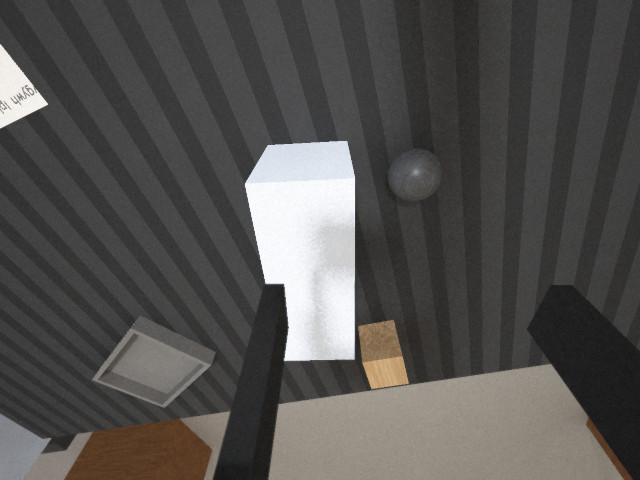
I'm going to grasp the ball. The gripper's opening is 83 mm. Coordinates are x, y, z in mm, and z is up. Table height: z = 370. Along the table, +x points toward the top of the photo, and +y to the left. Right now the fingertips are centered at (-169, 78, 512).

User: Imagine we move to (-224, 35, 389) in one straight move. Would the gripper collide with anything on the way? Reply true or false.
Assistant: true
